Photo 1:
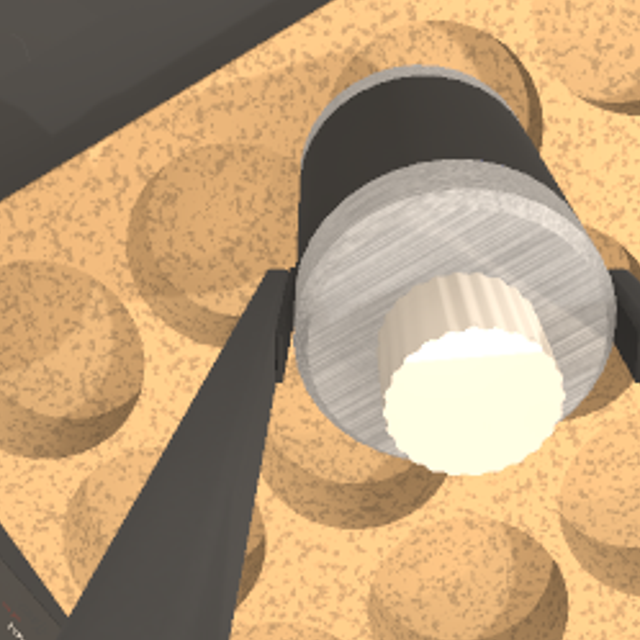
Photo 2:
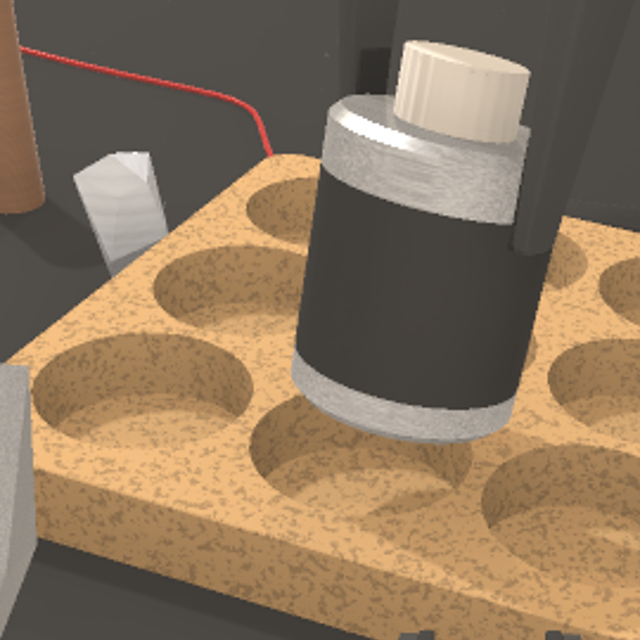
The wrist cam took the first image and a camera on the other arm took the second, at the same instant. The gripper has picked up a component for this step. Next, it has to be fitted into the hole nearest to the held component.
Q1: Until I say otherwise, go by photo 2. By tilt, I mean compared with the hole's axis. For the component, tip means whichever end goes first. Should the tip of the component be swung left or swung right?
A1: It should be swung right.
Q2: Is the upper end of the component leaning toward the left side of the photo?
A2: No
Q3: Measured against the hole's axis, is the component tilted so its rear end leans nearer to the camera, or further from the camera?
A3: Further
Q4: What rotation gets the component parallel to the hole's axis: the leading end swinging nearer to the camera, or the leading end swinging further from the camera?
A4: Further
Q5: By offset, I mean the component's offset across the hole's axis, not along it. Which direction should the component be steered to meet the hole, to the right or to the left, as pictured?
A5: It should be steered to the left.
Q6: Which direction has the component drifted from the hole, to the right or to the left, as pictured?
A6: It has drifted to the right.
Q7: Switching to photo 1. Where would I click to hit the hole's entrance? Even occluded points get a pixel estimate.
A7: (434, 129)
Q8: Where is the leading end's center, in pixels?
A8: (414, 169)
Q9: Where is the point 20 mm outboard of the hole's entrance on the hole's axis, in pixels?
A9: (442, 149)
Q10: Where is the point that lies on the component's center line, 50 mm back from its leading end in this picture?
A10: (452, 320)
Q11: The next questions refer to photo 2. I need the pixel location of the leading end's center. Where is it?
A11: (400, 398)
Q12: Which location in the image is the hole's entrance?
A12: (362, 447)
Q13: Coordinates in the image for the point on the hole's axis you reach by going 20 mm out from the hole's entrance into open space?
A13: (366, 366)
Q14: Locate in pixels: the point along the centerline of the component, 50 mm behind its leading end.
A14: (448, 154)
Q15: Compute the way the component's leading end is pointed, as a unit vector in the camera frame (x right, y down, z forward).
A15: [-0.21, 0.85, 0.49]
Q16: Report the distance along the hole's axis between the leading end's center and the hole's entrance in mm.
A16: 13.3 mm
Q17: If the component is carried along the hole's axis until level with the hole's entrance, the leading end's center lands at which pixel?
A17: (397, 450)
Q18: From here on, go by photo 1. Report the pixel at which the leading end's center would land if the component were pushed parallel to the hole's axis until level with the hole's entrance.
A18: (411, 154)
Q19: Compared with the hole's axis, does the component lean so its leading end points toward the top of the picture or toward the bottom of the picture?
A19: Up
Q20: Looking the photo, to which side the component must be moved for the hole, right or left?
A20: Right
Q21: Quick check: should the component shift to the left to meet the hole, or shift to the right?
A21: It should shift to the right.
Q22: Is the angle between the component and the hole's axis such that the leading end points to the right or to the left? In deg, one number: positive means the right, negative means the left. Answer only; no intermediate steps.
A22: -4
